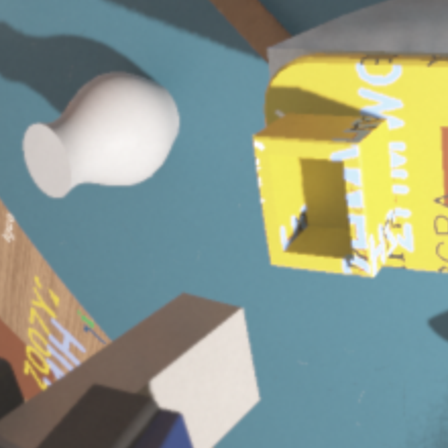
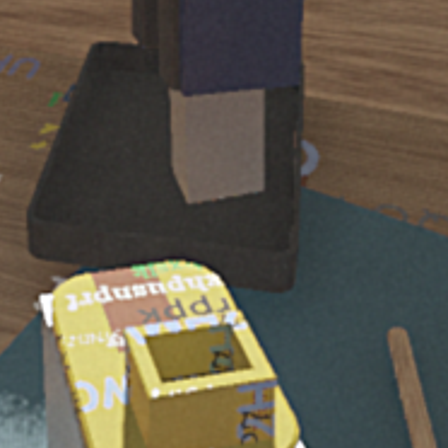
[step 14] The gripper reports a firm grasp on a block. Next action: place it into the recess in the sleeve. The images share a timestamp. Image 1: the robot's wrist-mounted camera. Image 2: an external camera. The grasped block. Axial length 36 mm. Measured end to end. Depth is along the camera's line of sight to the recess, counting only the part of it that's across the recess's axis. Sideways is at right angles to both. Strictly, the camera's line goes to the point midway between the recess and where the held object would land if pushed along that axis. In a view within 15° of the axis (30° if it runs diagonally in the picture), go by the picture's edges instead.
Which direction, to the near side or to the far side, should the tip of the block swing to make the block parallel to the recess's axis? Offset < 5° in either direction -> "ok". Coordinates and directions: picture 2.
near side

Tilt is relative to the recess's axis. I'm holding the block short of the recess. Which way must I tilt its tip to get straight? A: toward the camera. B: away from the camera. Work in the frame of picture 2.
A

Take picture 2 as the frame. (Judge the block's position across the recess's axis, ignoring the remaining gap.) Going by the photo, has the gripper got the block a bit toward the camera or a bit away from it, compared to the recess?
A bit away from the camera, 3.1 mm.

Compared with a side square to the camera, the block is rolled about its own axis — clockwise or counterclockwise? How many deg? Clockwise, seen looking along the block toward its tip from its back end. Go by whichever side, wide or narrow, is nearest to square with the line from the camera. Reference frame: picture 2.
counterclockwise, 17°
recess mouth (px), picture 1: [311, 208]
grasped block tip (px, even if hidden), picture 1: [223, 344]
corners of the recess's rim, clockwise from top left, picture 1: [269, 154], [343, 160], [354, 260], [282, 252]
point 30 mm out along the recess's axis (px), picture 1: [223, 294]
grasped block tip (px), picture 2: [217, 183]
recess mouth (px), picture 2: [196, 351]
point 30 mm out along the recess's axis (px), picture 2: [196, 215]
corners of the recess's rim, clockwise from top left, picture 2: [141, 335], [230, 321], [255, 369], [161, 384]
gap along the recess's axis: 34.9 mm
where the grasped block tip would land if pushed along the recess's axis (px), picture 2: [217, 342]
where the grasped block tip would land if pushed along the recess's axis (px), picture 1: [323, 234]

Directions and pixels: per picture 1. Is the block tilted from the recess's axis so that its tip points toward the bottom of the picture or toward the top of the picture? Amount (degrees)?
down, 6°

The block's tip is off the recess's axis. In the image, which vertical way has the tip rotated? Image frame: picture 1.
Down
